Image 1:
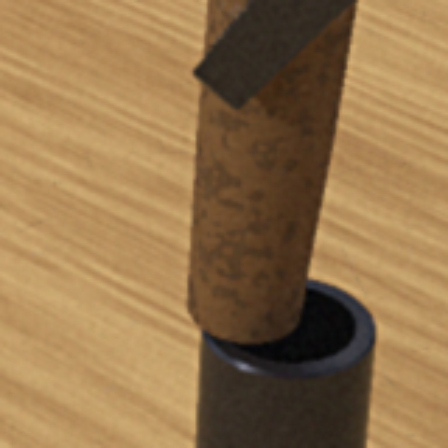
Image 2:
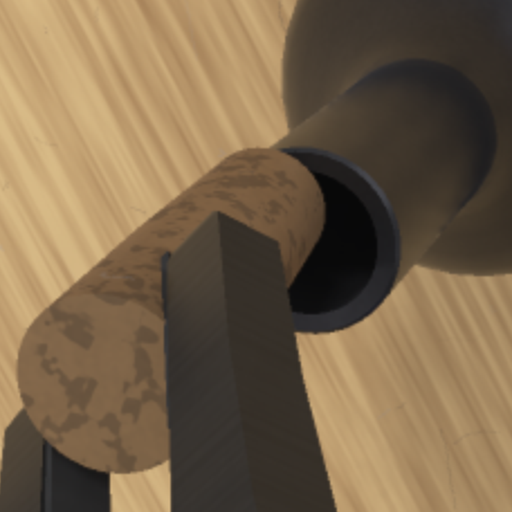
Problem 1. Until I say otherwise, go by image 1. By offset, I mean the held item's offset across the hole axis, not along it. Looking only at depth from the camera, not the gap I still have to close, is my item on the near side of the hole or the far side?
It's on the far side.

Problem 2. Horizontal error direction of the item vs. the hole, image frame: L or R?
L

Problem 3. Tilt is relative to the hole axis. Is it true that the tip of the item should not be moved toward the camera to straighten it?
No

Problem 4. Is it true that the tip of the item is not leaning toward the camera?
Yes

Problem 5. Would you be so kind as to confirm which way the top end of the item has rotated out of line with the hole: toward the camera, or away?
Toward

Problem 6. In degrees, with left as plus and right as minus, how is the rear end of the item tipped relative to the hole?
-3°

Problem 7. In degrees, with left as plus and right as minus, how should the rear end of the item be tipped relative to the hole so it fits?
+3°

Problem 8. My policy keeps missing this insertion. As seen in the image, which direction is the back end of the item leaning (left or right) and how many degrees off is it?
Right, 3 degrees
